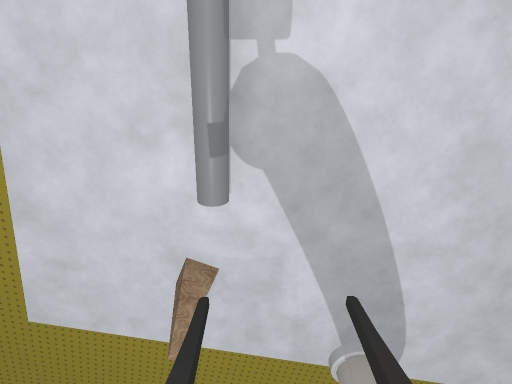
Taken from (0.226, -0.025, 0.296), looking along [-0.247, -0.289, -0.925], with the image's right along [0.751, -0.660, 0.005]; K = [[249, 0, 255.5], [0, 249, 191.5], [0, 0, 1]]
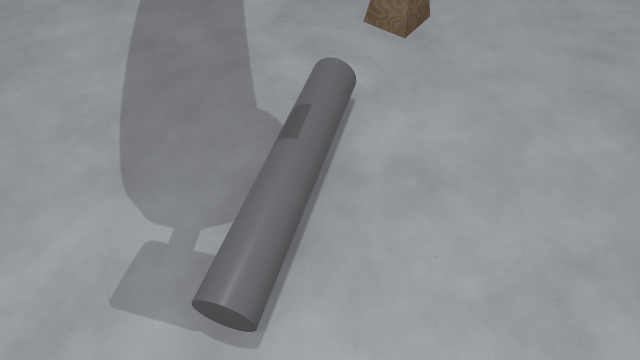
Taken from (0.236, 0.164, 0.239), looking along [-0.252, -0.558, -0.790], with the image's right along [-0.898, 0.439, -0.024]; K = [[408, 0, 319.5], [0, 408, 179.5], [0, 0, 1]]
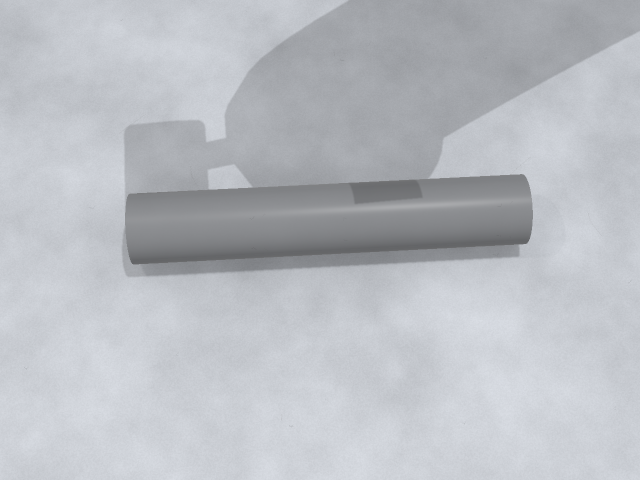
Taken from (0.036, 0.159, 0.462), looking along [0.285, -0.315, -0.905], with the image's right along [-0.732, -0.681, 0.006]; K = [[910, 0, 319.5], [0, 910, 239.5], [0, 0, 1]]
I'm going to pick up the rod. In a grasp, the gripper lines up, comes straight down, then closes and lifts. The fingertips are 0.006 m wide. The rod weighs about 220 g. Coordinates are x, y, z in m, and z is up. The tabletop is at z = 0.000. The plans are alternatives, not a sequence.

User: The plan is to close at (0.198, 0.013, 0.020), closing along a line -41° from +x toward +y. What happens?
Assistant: It's held firmly, and lifts cleanly.

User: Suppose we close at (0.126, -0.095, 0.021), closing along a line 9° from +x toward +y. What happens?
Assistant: A finger catches its edge, and pushes it aside.

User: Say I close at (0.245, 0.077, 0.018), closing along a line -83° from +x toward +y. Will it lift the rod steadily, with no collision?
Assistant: No

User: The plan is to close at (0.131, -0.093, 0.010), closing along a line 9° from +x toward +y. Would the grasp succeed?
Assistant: No.

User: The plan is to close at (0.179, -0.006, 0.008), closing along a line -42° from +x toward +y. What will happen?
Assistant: It's held firmly, and lifts cleanly.

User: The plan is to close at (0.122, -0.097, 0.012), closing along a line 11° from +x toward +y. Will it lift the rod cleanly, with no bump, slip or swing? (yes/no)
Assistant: no

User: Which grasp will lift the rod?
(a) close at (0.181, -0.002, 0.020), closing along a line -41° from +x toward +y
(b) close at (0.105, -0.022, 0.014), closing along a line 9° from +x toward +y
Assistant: (a)

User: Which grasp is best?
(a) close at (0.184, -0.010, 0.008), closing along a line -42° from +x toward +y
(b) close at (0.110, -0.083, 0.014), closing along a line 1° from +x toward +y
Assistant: (a)

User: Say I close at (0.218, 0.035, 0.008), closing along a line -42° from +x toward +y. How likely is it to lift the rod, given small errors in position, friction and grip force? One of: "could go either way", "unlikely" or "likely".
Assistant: likely
